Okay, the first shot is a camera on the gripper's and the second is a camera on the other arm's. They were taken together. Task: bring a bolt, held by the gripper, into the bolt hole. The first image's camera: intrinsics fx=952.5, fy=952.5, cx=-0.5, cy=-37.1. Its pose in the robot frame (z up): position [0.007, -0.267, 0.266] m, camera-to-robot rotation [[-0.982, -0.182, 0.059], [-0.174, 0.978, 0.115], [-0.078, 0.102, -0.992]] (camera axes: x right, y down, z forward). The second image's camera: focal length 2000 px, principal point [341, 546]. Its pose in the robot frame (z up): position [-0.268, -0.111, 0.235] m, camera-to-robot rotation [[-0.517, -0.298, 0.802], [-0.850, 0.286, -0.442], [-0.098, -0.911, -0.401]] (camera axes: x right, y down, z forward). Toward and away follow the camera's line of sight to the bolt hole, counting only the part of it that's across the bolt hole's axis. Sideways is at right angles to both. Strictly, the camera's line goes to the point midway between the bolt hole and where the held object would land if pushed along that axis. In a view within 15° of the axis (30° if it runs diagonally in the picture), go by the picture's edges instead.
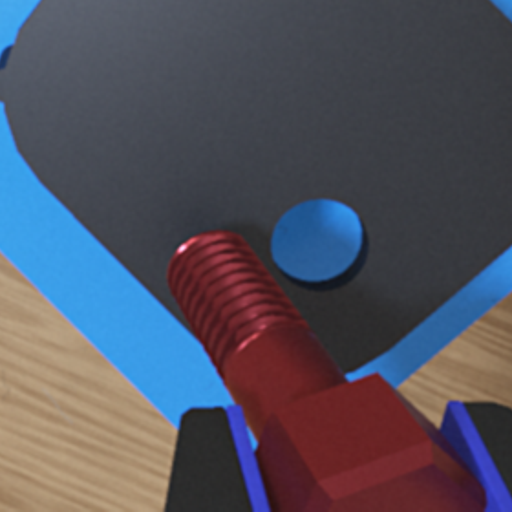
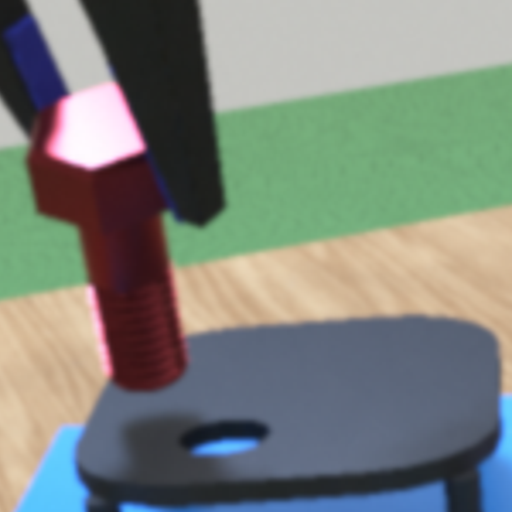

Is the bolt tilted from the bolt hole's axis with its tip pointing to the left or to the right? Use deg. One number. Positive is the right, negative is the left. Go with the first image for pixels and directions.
-8
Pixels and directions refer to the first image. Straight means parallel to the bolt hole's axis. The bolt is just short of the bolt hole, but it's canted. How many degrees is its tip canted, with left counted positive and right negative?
+8°
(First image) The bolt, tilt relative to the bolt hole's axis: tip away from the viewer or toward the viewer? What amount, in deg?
19 degrees toward
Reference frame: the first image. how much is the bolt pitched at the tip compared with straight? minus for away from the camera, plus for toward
+19°
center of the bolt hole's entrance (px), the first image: [320, 245]
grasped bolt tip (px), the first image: [208, 267]
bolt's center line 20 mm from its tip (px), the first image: [282, 380]
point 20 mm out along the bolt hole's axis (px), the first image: [364, 315]
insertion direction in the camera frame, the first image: [0.08, -0.10, 0.99]
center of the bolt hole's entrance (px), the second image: [224, 435]
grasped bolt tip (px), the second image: [147, 368]
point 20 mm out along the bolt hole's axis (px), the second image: [206, 296]
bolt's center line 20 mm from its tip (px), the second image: [125, 253]
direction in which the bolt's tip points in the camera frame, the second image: [0.08, 0.71, 0.70]
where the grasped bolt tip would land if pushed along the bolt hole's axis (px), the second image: [154, 414]
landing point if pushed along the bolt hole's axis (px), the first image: [201, 245]
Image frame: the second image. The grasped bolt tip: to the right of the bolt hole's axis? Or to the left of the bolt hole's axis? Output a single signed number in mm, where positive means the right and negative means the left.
-9.3
